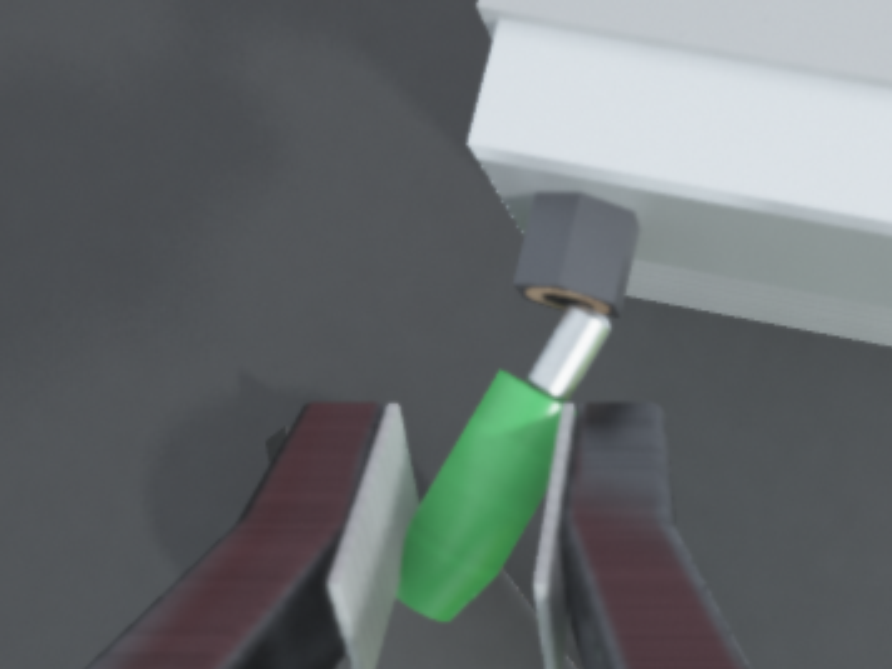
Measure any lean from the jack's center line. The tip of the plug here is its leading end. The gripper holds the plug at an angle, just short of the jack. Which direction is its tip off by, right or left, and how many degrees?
Right, 17.5 degrees
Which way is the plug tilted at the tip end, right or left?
Right
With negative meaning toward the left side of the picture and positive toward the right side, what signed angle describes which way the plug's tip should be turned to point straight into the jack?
-17.5°
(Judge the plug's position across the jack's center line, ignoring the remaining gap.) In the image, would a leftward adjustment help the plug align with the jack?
Yes
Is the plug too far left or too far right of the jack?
right
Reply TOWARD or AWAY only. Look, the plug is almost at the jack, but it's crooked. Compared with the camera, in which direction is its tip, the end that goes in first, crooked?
TOWARD
